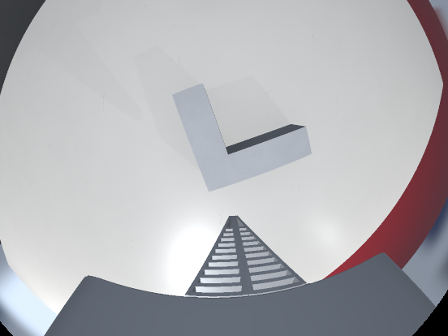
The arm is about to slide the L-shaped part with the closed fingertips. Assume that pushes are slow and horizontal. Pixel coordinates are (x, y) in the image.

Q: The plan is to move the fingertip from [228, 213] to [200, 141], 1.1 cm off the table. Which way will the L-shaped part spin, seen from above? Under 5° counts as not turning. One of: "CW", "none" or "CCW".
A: CW
